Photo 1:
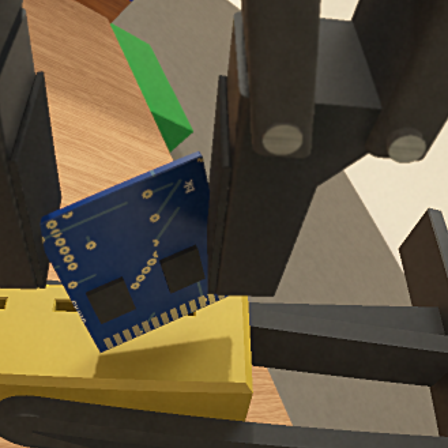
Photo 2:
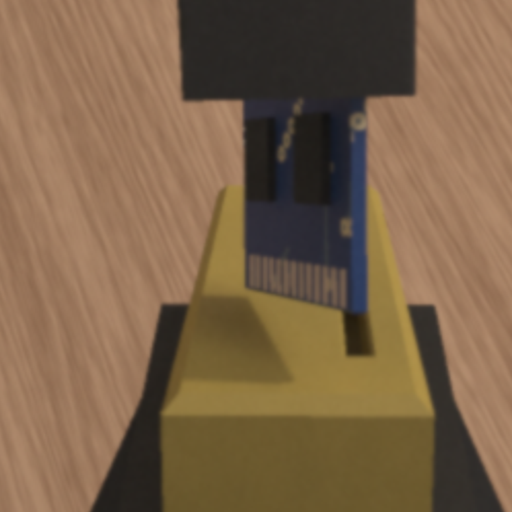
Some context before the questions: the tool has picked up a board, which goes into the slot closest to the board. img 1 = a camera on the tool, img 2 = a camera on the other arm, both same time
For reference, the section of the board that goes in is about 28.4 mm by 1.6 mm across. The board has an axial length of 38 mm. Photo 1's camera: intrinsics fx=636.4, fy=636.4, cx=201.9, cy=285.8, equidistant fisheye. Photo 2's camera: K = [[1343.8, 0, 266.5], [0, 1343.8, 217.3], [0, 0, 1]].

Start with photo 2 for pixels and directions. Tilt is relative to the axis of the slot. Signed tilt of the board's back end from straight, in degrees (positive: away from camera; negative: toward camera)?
+12.0°
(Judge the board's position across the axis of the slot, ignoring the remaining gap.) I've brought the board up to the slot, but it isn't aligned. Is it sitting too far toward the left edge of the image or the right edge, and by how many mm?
The left edge, 6 mm
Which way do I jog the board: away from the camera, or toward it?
away
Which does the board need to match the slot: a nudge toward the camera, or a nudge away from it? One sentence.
It needs a nudge away from the camera.
